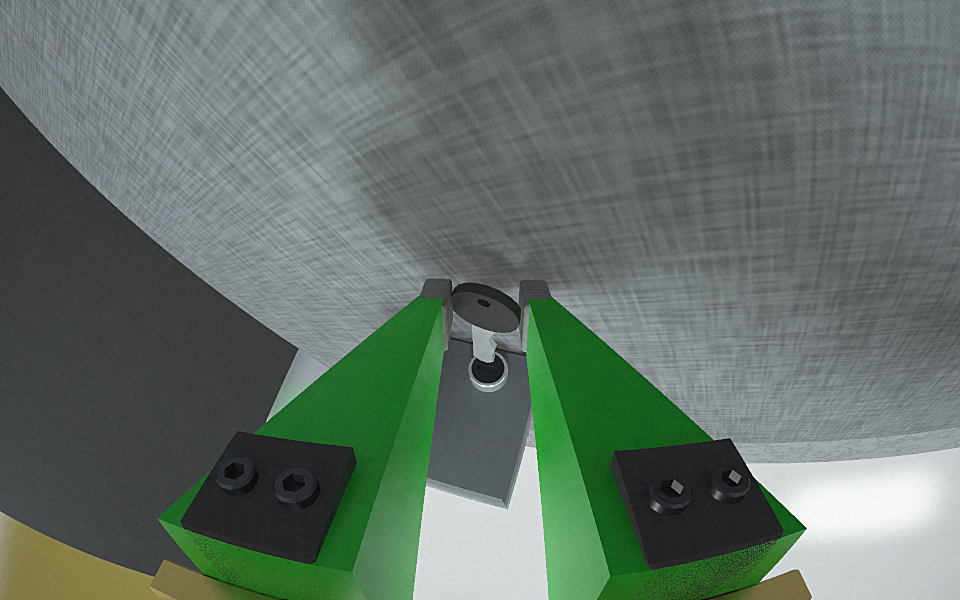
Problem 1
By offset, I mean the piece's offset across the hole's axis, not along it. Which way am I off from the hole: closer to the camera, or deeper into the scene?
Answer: Closer to the camera.
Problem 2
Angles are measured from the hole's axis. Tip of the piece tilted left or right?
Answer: Left
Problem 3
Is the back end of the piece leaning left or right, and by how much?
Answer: Right, 3.7°
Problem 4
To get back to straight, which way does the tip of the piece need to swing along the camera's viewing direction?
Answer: Toward the camera
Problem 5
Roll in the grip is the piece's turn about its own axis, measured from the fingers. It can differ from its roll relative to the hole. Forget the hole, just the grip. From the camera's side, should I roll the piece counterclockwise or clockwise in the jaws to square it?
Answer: counterclockwise
